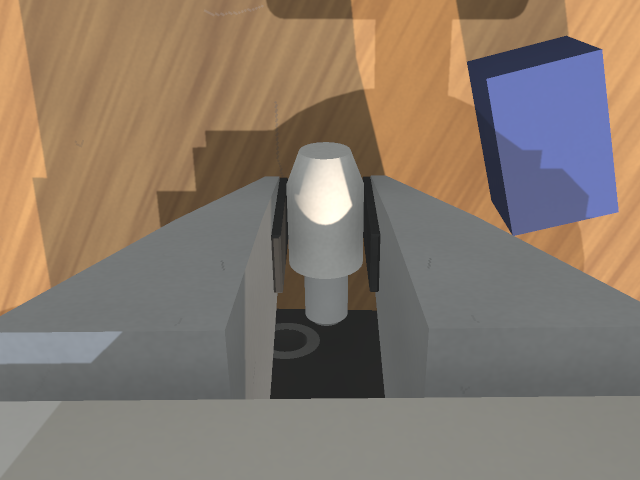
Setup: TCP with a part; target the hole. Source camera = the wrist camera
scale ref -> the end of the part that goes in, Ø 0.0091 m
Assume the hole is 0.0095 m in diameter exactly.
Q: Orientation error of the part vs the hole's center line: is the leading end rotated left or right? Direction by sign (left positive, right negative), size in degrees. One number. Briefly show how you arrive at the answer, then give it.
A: Leading end at x=326, y=317
30 mm back along its center line: x=325, y=188
If it were straight, that would be at x=327, y=185
The difference has a component of 3.0 px left
At about 5.06 px/mm, that's 3.0 / 5.06 = 0.6 mm
Its tail end leans asin(0.6 / 30) = 1° that way, so its leading end points right
Final answer: -1
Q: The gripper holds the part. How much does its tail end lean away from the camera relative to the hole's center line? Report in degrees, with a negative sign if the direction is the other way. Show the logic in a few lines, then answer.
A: Leading end at x=326, y=317
30 mm back along its center line: x=325, y=188
If it were straight, that would be at x=327, y=185
The difference has a component of 3.0 px toward the camera
At about 1.64 px/mm, that's 3.0 / 1.64 = 1.8 mm
Its tail end leans asin(1.8 / 30) = 3° that way, so its leading end points away from the camera
Final answer: -3
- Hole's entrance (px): x=286, y=340
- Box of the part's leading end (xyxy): [312, 309, 341, 325]
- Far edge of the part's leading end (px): x=326, y=309
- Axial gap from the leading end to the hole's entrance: 6.2 mm
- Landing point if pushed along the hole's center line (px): x=326, y=342
